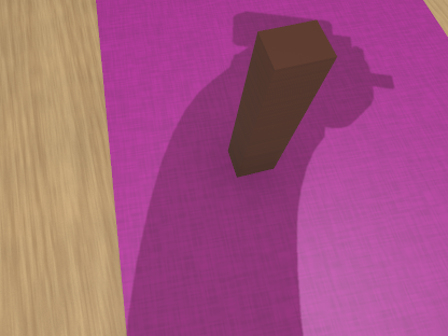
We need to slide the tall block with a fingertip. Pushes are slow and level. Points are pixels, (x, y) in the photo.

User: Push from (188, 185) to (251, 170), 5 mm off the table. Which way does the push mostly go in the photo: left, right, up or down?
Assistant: right

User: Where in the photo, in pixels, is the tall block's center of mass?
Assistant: (267, 116)

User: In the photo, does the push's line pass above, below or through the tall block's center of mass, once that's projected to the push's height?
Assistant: Below it

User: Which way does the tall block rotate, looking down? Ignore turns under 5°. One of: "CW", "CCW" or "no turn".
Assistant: CCW
